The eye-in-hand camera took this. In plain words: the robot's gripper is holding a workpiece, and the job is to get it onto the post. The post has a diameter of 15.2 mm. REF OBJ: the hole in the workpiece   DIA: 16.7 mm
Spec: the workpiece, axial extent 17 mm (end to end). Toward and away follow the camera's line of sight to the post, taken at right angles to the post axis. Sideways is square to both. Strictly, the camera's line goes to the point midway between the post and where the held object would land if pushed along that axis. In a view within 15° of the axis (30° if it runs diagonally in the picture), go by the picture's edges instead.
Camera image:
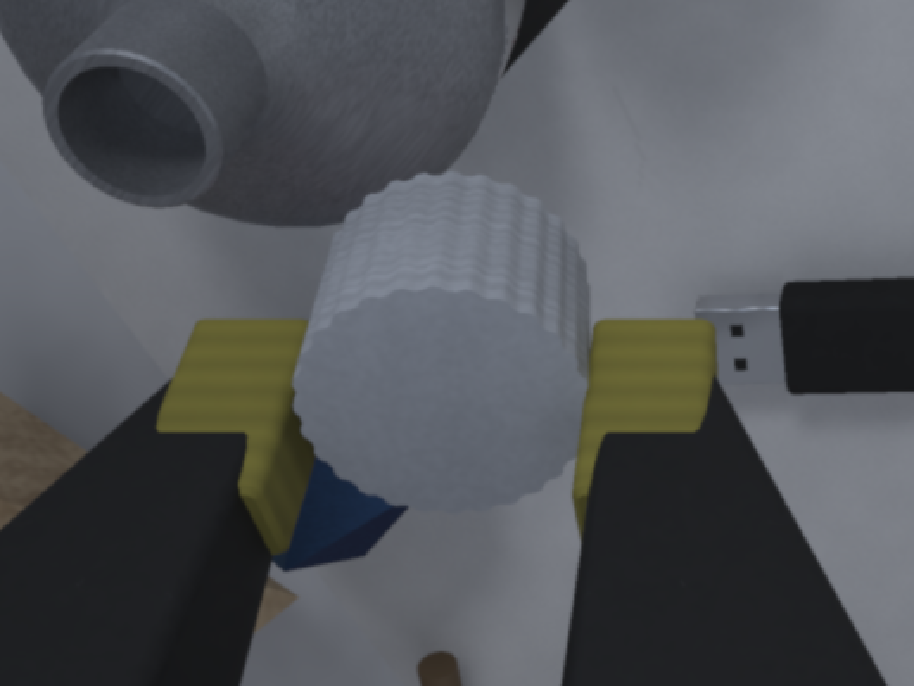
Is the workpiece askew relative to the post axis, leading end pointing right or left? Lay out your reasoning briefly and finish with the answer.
Leading end at (460, 286)
10 mm back along its center line: (451, 354)
If it were straight, that would be at (437, 354)
The difference has a component of 12.4 px right
At about 12.71 px/mm, that's 12.4 / 12.71 = 1.0 mm
Its back end leans asin(1.0 / 10) = 6° that way, so its leading end points left
=> left

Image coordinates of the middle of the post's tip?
(132, 133)

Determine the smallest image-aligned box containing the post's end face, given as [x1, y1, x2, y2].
[41, 51, 220, 209]

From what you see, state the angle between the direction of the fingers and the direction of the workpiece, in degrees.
11°

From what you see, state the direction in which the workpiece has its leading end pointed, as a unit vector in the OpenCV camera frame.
[-0.11, -0.64, 0.76]

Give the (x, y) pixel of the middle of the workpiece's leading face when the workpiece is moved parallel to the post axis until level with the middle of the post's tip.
(482, 224)
